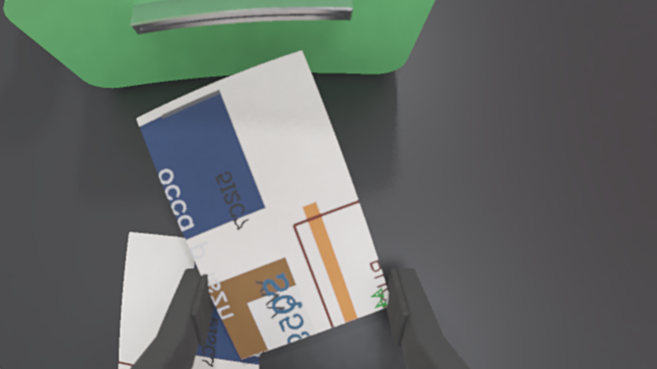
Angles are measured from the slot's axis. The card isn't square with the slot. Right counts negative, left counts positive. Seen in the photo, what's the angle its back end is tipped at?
-23°
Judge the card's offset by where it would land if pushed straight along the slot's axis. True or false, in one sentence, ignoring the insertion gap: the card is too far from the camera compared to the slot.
True, it is too far from the camera.
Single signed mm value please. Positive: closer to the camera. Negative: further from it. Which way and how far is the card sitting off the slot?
-21.2
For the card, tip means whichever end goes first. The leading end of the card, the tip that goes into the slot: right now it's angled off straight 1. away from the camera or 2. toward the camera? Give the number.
2
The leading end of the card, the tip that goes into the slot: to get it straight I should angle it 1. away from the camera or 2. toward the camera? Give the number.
1
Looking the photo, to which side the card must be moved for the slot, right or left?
Right
